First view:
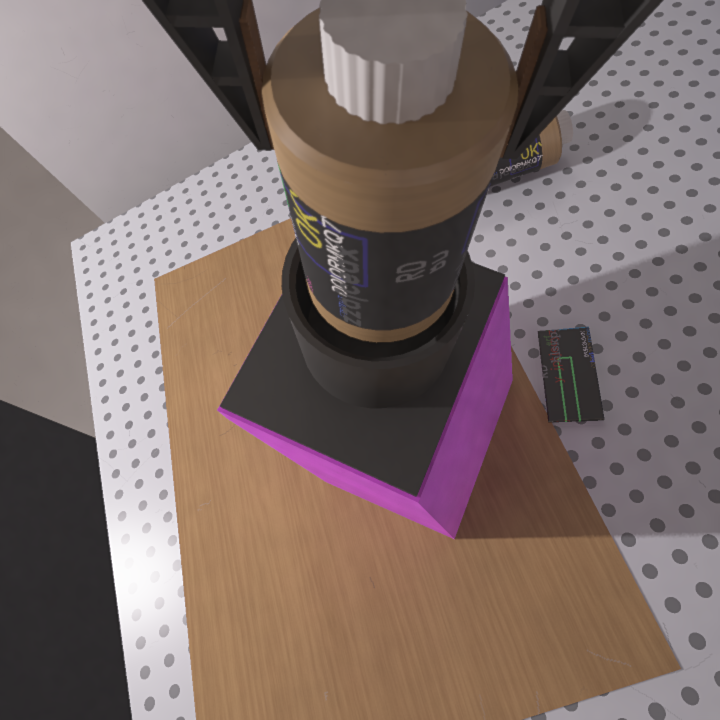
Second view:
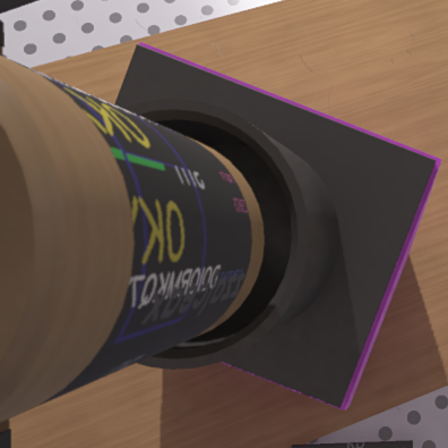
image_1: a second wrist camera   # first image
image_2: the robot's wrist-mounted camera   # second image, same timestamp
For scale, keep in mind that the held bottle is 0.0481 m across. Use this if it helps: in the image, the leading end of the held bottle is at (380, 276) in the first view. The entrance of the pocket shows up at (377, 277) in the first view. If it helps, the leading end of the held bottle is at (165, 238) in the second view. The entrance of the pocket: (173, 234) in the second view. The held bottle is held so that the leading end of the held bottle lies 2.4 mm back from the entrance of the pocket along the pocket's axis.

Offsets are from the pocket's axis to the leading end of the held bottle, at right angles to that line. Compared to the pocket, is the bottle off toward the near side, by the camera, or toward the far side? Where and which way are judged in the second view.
Toward the far side, 1.1 mm.

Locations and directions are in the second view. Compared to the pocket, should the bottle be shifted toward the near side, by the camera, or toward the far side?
Toward the near side, 1.1 mm.

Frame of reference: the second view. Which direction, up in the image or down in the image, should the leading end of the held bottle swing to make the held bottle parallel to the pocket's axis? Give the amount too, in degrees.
0°

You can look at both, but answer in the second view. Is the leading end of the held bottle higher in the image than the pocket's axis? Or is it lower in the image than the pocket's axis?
Lower

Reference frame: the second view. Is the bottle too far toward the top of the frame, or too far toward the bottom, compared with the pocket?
Too far toward the bottom
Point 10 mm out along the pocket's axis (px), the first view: (378, 261)
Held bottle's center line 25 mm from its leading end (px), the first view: (382, 233)
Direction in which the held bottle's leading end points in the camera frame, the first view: [0.01, 0.34, 0.94]
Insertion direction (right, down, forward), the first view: [0.01, 0.34, 0.94]
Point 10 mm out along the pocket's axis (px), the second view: (154, 234)
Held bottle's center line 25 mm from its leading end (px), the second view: (106, 238)
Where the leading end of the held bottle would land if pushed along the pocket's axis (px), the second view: (169, 238)
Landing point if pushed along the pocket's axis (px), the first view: (380, 280)
